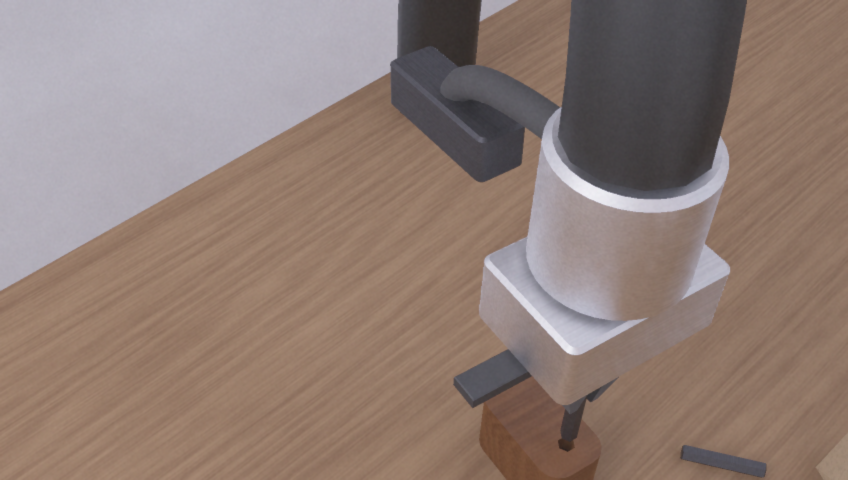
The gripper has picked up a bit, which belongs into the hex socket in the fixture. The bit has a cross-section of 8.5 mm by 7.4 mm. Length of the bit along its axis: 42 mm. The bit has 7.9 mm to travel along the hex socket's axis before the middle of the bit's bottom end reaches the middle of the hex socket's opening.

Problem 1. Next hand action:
It's lined up and straight, so push it straight in.
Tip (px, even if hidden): (568, 434)
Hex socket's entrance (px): (566, 444)
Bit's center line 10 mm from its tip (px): (571, 422)
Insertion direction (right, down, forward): [-0.03, 0.70, 0.72]
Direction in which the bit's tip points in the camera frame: [-0.03, 0.70, 0.72]
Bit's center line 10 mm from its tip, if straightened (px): (571, 422)
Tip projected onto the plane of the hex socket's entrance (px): (566, 444)
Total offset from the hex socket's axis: 0.0 mm
